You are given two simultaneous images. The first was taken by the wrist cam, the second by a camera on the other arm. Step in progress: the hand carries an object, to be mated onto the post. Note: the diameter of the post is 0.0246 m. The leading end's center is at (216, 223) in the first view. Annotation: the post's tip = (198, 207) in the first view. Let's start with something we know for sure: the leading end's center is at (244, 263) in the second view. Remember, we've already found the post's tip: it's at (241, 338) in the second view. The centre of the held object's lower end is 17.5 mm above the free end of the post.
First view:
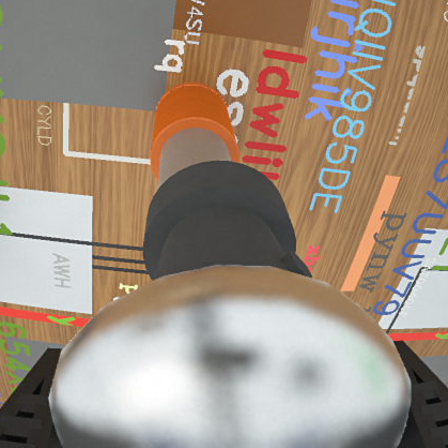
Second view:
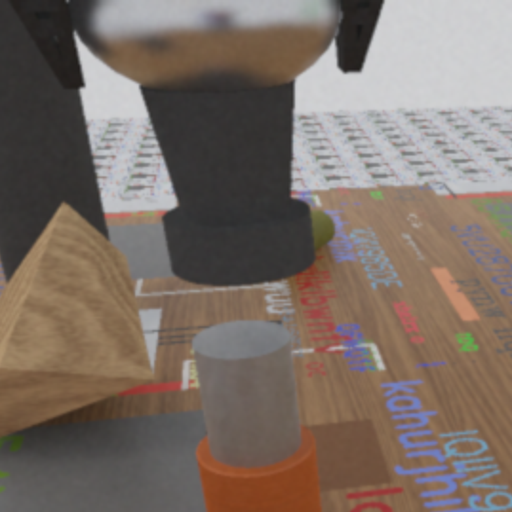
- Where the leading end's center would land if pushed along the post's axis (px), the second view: (253, 327)
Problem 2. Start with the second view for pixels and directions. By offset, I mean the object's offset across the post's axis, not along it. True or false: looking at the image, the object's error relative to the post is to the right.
True
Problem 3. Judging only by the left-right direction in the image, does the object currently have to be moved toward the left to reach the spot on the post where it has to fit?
Yes
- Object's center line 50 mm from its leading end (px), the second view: (213, 44)
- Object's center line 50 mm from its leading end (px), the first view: (233, 387)
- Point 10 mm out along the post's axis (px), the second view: (236, 301)
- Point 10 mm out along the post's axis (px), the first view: (199, 226)
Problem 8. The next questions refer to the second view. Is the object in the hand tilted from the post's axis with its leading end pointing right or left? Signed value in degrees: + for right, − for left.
0.9
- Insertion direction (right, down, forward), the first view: [-0.01, -0.50, 0.87]
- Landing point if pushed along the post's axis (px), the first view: (212, 189)
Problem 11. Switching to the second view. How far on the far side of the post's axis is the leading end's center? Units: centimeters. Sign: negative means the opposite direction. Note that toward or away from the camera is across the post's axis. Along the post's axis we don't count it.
0.65
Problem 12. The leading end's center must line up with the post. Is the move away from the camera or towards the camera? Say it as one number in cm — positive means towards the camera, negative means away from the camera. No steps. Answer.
0.65
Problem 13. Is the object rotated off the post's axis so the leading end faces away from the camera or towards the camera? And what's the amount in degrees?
Towards, 1.3 degrees
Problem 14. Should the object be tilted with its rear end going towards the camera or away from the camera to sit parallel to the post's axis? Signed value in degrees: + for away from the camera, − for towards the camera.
-1.3
